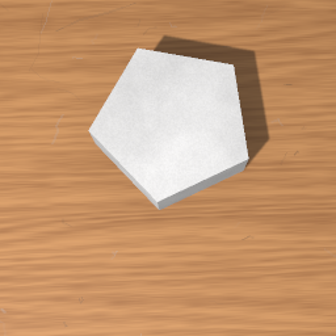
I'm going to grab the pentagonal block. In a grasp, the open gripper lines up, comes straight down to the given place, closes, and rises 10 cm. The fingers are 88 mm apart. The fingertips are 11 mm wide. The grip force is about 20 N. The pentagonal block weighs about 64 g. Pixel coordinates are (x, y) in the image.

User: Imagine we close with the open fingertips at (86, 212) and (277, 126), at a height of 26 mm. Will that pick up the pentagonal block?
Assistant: No.
